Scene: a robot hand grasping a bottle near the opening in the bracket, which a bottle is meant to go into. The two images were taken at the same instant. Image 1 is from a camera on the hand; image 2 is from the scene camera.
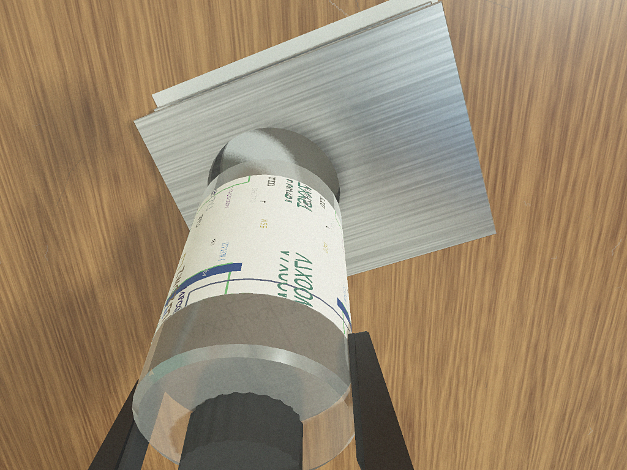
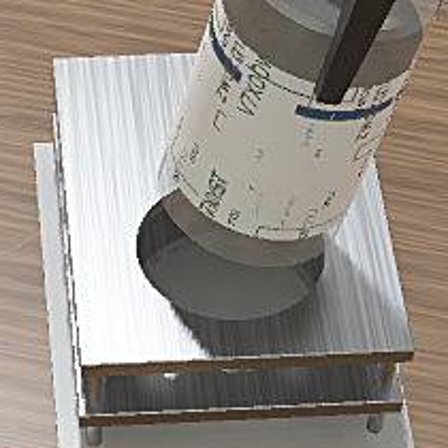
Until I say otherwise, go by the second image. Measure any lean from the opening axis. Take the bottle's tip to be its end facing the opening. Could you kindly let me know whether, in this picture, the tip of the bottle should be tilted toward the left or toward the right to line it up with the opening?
The tip should be tilted toward the right.
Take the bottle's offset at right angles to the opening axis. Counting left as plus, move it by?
3.7 mm
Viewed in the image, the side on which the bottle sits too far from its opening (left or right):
Right
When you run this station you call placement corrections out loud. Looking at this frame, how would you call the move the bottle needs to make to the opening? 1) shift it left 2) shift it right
1
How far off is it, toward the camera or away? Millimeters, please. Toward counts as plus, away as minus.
-0.8 mm
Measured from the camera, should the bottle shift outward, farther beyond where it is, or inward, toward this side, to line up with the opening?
Inward
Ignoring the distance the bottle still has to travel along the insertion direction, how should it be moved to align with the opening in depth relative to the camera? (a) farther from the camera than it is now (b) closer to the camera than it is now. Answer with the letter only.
b
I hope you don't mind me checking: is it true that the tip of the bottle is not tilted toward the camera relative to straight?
No
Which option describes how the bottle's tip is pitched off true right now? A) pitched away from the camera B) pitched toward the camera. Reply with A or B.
B
